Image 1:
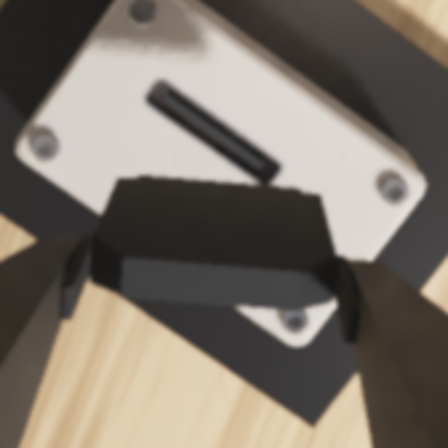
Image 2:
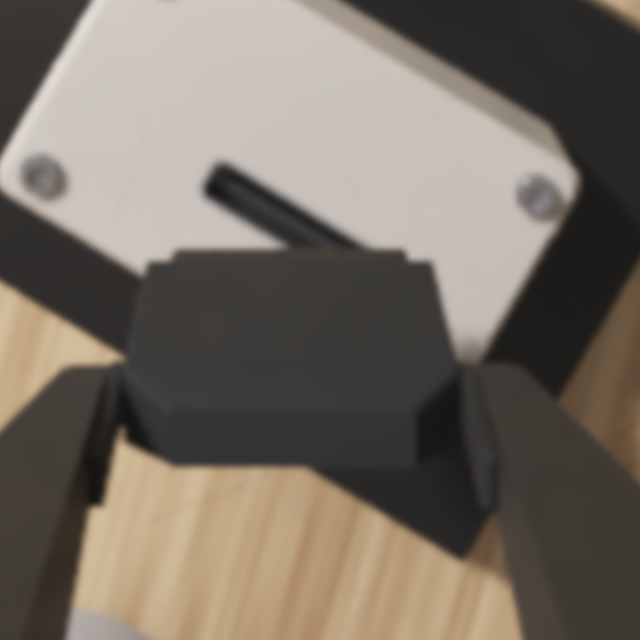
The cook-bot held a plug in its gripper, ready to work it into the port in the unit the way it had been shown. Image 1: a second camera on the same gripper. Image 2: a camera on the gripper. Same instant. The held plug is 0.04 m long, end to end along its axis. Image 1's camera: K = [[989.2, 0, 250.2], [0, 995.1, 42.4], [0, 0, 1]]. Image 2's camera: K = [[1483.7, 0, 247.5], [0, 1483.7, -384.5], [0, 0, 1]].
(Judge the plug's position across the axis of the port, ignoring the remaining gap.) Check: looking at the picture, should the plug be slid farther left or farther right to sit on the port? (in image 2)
Farther right

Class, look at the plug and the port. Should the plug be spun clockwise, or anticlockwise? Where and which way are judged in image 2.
clockwise

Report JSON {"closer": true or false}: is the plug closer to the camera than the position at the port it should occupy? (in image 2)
{"closer": true}

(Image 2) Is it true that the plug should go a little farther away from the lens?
Yes
